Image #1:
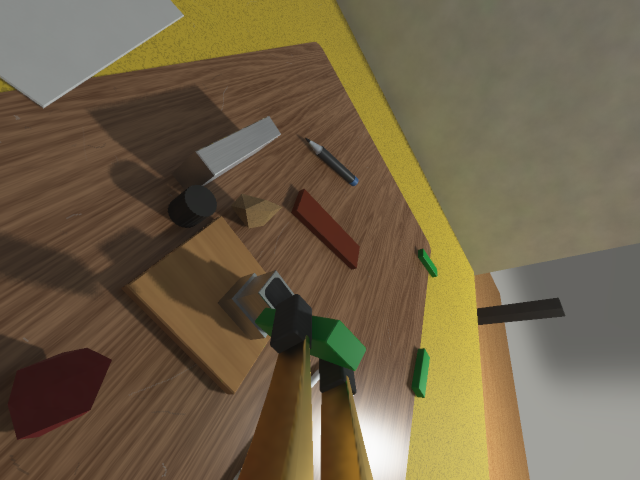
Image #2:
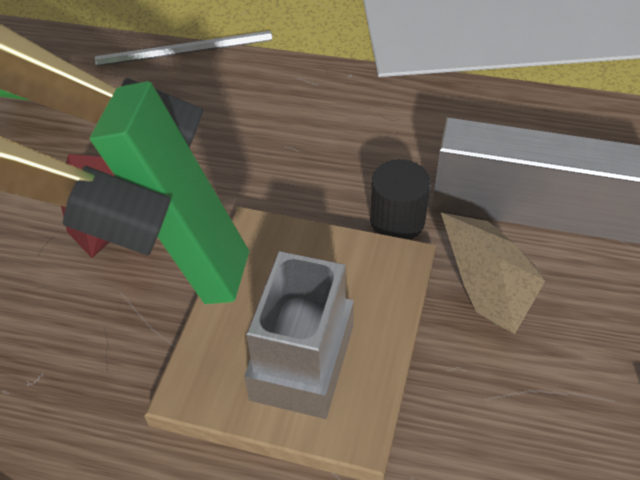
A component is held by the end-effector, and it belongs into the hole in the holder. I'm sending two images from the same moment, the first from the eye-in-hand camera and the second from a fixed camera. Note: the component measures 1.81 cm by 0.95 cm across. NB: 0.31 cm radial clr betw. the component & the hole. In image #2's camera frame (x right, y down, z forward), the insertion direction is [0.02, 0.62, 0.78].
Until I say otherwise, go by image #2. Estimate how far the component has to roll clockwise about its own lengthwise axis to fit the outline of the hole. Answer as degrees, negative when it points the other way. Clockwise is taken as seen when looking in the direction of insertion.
6

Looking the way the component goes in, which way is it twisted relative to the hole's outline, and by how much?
Counterclockwise, 6°
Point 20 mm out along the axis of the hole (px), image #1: (308, 293)
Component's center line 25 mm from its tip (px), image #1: (297, 332)

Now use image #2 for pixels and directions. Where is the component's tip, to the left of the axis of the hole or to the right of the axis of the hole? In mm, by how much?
17.7 mm left
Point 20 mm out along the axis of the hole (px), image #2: (293, 251)
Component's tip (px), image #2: (227, 277)
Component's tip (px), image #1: (271, 325)
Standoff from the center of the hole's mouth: 4.4 mm
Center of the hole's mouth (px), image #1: (282, 299)
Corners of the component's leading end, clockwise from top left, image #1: (265, 306), (288, 328), (277, 343), (253, 322)

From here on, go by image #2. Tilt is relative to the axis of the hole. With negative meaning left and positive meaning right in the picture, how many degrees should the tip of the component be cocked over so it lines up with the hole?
-16°

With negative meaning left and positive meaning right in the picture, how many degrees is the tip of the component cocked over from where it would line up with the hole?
16°
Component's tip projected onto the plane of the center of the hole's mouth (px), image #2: (229, 286)

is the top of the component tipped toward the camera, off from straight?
no
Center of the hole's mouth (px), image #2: (297, 297)
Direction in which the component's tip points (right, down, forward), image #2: [0.32, 0.66, 0.68]
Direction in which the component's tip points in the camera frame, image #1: [-0.59, 0.11, 0.80]

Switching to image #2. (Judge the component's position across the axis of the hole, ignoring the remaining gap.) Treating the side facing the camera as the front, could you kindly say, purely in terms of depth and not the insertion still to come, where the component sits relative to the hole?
Behind it

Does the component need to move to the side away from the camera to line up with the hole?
No
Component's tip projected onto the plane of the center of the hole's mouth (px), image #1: (266, 326)
